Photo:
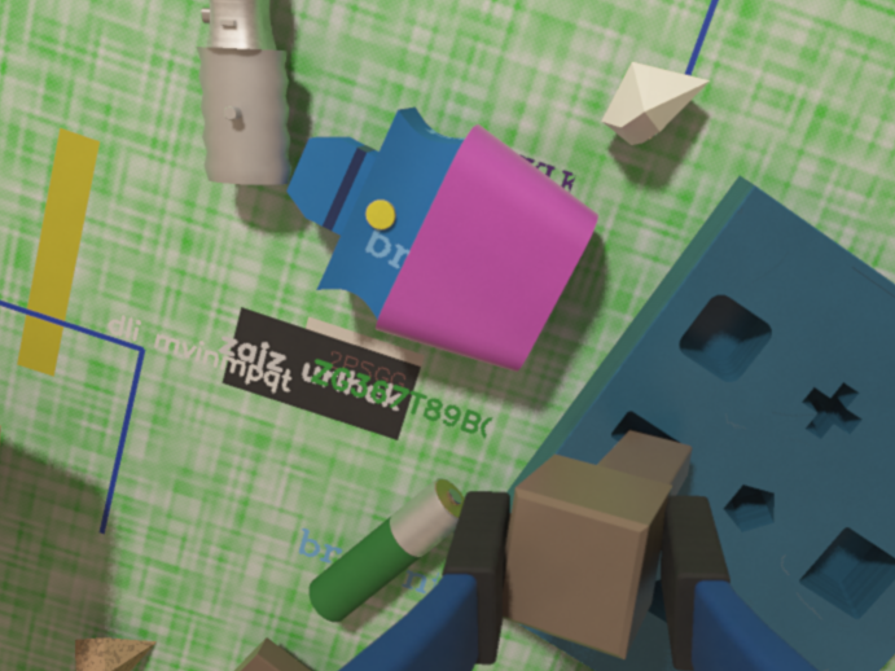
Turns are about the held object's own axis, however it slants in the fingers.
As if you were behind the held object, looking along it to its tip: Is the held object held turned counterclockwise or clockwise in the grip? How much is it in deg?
clockwise, 9 degrees
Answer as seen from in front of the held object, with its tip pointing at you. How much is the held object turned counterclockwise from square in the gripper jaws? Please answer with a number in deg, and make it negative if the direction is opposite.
9
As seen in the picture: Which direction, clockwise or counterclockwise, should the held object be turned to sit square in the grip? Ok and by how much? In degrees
counterclockwise, 9 degrees
